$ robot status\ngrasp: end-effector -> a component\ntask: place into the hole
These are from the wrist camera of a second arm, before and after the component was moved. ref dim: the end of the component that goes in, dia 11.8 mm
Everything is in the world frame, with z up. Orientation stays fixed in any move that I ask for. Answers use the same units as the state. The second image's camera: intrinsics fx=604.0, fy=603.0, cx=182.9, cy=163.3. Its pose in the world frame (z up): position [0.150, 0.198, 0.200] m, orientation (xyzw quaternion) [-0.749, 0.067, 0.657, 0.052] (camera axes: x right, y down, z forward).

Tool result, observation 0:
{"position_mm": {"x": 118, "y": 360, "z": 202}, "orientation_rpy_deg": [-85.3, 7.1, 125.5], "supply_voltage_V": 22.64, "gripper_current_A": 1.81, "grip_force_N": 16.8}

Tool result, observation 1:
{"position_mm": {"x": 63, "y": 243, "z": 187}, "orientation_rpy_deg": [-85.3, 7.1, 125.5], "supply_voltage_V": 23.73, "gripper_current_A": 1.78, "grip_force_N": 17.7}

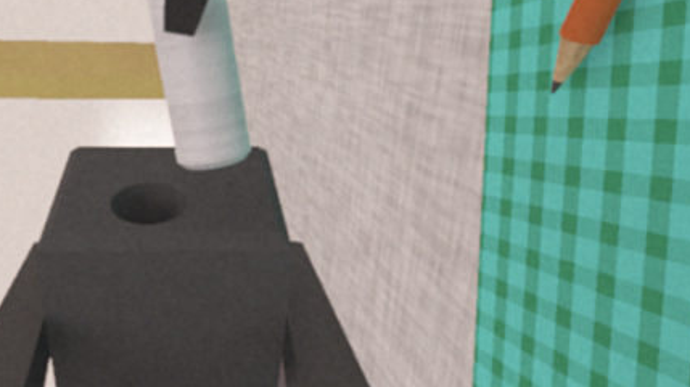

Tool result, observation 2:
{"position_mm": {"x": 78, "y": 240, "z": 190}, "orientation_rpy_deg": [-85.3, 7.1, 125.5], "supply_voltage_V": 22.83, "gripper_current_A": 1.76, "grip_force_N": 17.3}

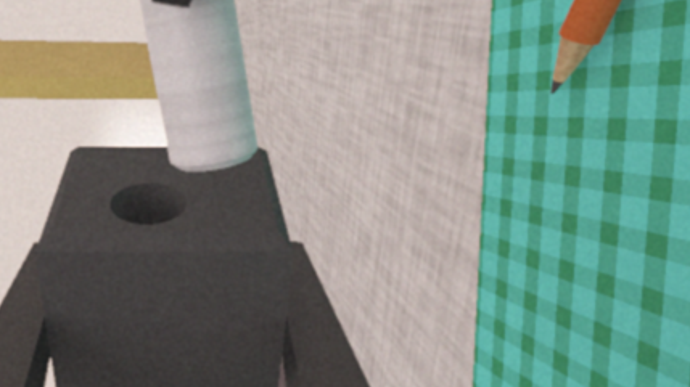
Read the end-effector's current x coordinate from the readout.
78
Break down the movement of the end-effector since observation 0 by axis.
{"x": -40, "y": -120, "z": -12}
